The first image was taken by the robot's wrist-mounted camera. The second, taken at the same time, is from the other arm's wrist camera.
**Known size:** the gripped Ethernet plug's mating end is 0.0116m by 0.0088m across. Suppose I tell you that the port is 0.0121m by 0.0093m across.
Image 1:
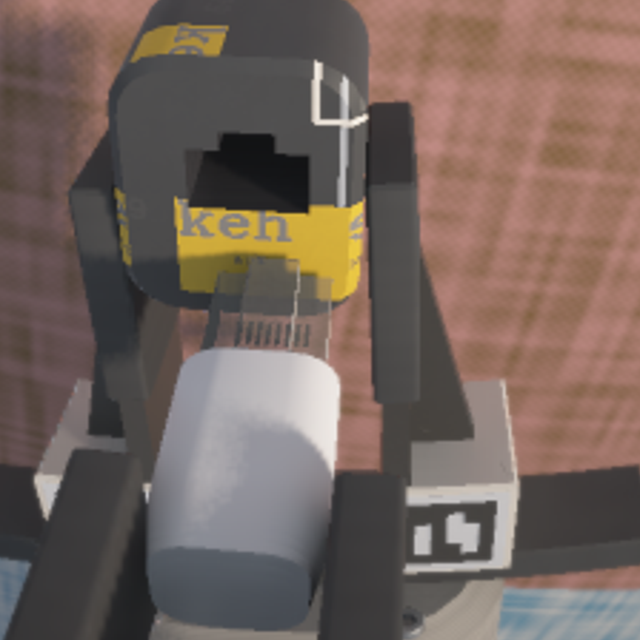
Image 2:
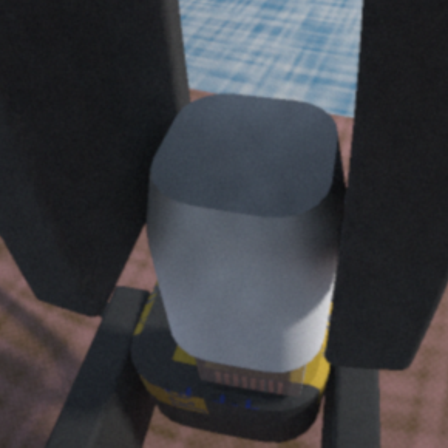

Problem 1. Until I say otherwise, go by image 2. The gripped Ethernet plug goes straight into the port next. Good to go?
Not yet. Move the gripped Ethernet plug 0.1 cm right and 1.4 cm away from the camera. Then guide it straight in.
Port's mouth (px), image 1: (247, 182)
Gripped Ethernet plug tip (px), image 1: (275, 297)
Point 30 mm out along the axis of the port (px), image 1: (194, 412)
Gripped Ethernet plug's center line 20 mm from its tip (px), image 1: (253, 439)
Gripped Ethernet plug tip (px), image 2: (255, 366)
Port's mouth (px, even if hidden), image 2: (257, 276)
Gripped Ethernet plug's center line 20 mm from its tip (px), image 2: (252, 278)
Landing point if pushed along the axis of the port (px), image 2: (255, 369)
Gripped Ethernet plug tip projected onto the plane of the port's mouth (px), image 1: (276, 290)
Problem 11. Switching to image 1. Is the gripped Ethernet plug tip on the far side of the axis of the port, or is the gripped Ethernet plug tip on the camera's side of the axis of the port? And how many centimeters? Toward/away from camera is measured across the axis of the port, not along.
1.3 cm to the far side
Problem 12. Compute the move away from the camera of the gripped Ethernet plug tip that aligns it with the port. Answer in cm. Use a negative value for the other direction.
-1.3
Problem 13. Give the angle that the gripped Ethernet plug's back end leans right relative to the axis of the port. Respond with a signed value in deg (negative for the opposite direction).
1
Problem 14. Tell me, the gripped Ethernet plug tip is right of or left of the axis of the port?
Right
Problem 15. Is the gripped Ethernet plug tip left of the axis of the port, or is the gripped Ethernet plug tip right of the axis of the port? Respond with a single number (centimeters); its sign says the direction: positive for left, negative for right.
-0.5
